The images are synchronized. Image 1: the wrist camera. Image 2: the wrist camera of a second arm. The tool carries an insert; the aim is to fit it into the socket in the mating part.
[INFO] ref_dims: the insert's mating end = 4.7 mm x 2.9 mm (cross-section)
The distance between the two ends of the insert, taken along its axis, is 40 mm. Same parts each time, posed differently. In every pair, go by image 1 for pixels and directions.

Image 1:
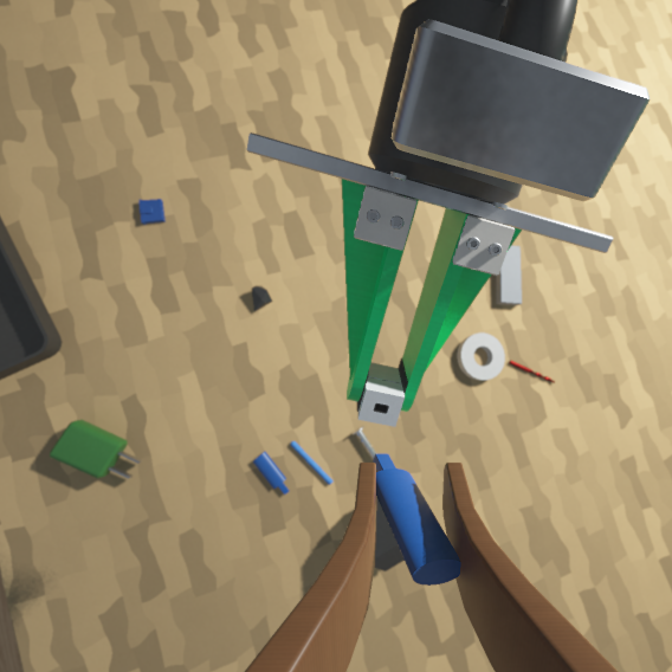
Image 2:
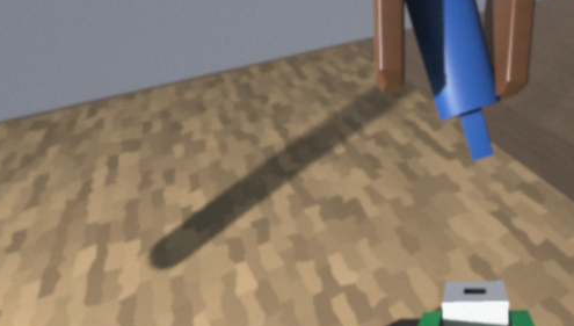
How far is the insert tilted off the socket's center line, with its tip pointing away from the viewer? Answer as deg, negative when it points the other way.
-3
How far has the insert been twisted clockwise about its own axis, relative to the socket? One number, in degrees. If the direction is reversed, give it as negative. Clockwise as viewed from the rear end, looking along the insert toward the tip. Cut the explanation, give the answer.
2

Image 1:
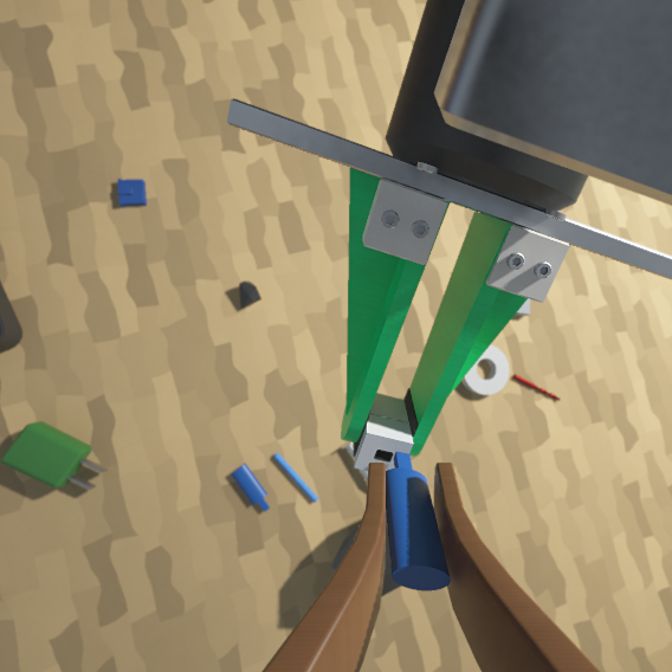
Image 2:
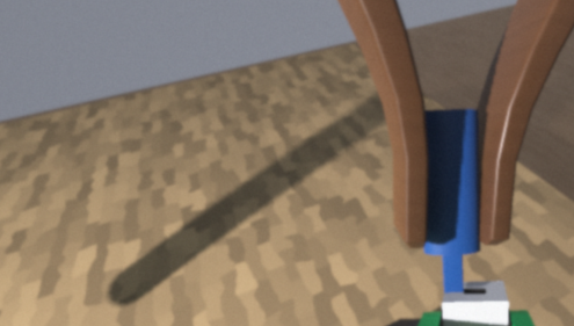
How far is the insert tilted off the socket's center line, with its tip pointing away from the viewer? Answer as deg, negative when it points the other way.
0
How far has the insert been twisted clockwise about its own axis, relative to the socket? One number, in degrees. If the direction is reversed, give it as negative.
-2
